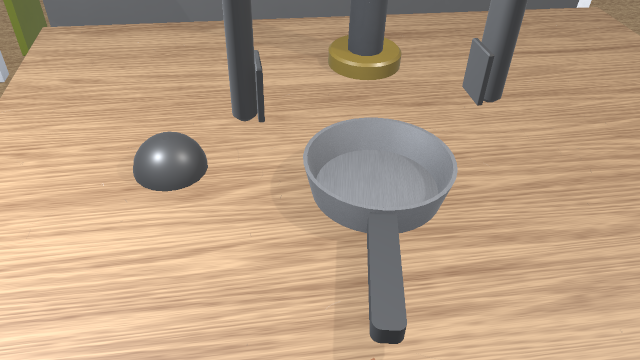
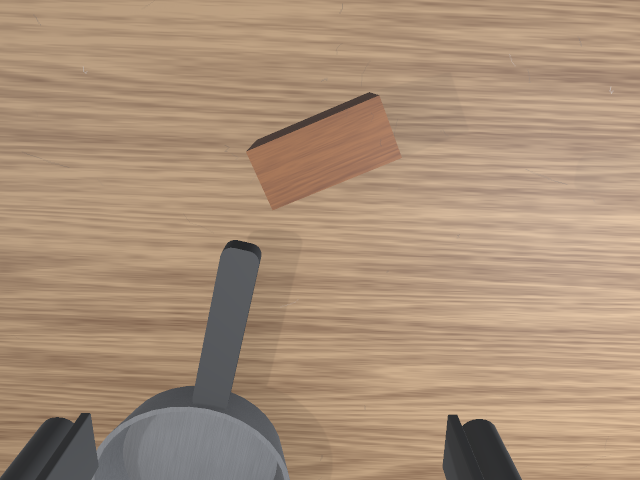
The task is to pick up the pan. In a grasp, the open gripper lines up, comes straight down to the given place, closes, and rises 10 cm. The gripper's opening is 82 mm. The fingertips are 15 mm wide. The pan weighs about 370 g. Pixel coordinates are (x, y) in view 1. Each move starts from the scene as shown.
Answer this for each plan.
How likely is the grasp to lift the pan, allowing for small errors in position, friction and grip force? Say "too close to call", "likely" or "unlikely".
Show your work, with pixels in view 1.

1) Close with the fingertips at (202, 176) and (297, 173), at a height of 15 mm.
Way in: a finger hits the pan at (304, 153).
Answer: unlikely

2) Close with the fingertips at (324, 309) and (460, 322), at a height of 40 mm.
Way in: clear.
Between the pads: nothing. They close 11 mm short of it.
Answer: unlikely
